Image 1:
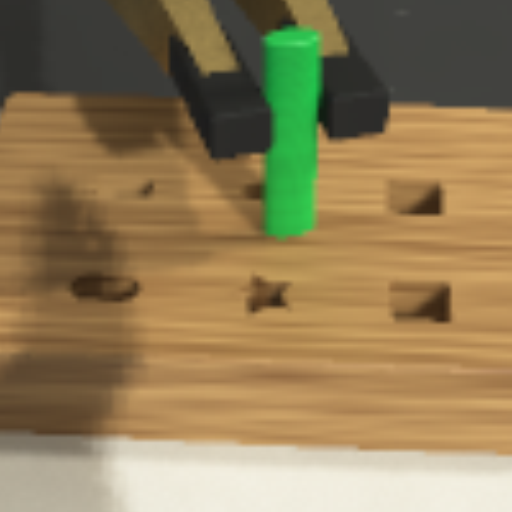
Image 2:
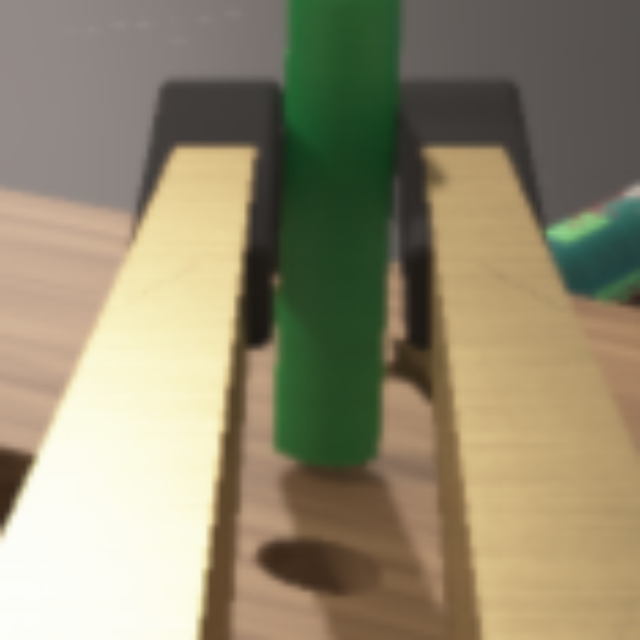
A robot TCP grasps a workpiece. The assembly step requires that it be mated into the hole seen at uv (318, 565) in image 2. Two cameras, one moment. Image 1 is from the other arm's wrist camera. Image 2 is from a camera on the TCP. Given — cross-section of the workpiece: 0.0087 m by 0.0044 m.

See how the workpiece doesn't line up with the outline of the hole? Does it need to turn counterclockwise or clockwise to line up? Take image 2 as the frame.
clockwise

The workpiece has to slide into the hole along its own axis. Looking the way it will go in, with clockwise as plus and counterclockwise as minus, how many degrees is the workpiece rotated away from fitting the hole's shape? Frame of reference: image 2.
-15°

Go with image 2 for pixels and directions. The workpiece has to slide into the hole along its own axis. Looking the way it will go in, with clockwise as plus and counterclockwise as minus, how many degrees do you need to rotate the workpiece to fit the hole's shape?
+15°

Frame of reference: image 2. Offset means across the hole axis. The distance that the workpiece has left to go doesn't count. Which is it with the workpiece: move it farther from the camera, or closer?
Move it closer to the camera, 12 mm.

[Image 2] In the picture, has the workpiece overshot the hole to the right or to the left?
It has overshot to the right.

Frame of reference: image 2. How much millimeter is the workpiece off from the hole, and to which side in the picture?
1 mm to the right

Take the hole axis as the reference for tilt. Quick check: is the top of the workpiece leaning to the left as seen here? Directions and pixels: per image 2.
No.

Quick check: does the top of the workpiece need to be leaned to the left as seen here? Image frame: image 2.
Yes.

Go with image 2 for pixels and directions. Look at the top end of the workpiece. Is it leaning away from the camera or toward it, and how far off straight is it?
Away from the camera, 5 degrees
